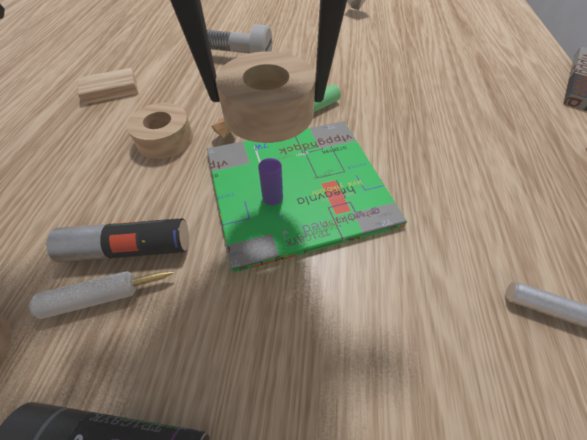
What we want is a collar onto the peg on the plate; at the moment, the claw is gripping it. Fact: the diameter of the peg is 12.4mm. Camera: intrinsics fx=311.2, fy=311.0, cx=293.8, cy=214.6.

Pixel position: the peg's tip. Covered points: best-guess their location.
[269, 164]
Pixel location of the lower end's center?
[268, 113]
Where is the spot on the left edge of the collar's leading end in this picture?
[224, 116]
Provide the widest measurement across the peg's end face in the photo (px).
20
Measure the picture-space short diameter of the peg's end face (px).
14
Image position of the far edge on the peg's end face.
[269, 157]
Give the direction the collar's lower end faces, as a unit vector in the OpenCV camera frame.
[0.00, 0.58, 0.81]
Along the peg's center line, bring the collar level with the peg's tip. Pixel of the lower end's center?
[272, 164]
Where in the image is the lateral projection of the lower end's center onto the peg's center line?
[265, 114]
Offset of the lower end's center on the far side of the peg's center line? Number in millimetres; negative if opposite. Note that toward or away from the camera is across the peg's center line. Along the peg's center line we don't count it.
0
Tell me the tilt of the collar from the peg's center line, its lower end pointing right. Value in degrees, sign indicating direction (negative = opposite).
0
